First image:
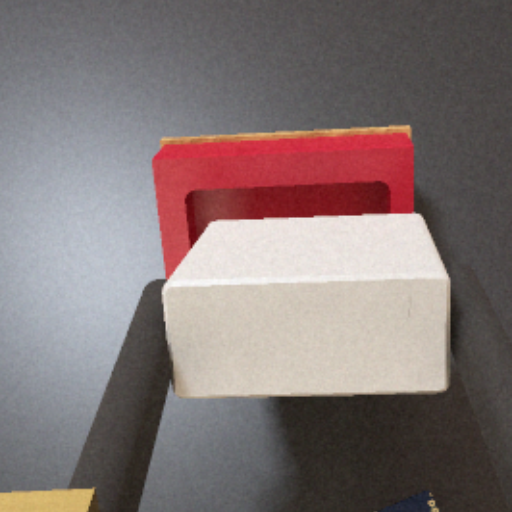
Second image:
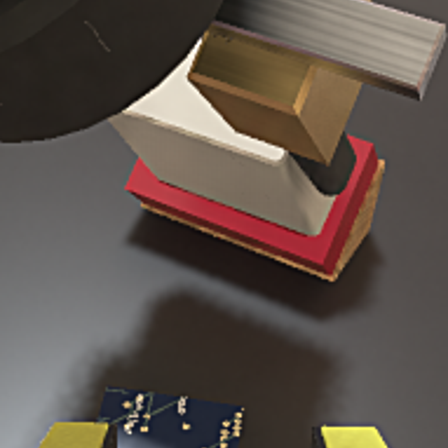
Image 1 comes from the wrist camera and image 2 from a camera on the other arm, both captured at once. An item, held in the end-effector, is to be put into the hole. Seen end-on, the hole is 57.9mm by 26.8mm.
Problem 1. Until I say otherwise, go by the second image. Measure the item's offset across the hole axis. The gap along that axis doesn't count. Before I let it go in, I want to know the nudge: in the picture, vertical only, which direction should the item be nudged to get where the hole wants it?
Up

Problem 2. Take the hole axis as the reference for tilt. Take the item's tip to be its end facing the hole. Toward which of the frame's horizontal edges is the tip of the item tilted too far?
Toward the bottom edge

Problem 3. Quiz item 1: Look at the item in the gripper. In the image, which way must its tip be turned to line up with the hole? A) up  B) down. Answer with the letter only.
A

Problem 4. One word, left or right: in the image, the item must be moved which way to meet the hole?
left
